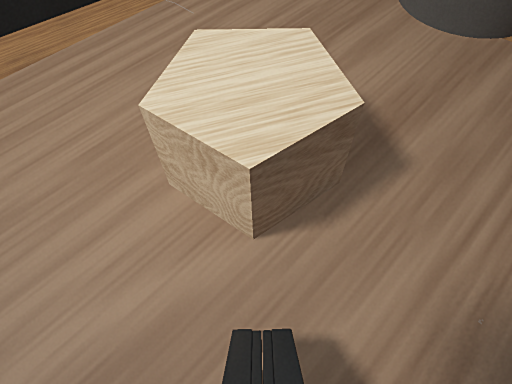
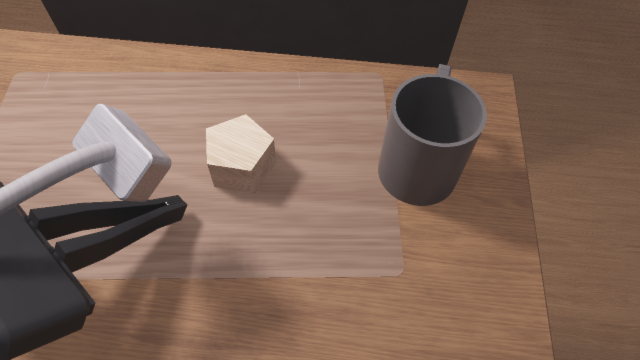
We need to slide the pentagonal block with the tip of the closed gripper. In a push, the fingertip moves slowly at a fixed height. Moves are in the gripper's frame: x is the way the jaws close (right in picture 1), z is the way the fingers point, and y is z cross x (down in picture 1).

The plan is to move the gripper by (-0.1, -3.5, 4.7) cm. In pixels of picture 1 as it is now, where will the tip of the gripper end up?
(256, 176)

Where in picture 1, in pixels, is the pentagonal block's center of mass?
(252, 126)

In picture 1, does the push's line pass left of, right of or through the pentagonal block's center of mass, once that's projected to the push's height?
Through it

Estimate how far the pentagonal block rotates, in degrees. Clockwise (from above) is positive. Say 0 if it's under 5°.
0
